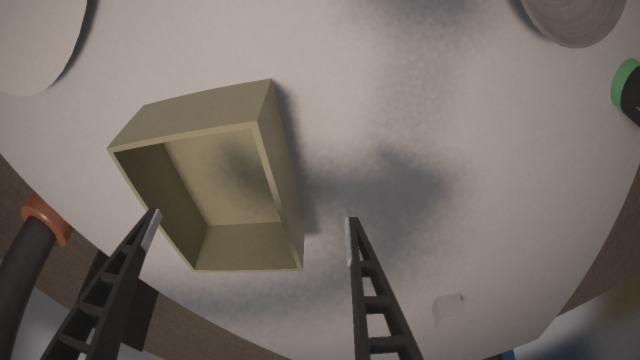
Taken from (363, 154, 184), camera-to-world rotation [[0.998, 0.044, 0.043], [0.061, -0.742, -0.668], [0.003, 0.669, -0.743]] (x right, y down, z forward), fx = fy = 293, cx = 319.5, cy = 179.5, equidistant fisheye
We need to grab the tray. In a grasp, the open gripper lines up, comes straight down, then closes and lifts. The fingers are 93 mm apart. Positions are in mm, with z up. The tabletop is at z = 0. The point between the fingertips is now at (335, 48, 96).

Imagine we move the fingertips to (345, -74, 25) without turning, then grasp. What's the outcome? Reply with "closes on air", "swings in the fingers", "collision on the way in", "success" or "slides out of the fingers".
collision on the way in

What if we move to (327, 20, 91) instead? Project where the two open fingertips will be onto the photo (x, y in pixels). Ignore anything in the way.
(168, 236) and (324, 245)

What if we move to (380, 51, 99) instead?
(243, 220) and (437, 223)

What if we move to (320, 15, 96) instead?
(158, 246) and (311, 257)

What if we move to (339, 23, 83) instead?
(187, 225) and (345, 232)

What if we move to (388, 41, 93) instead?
(262, 224) and (441, 226)

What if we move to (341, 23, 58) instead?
(201, 196) and (346, 201)

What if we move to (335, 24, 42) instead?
(199, 178) and (335, 181)

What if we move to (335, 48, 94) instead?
(162, 210) and (344, 218)
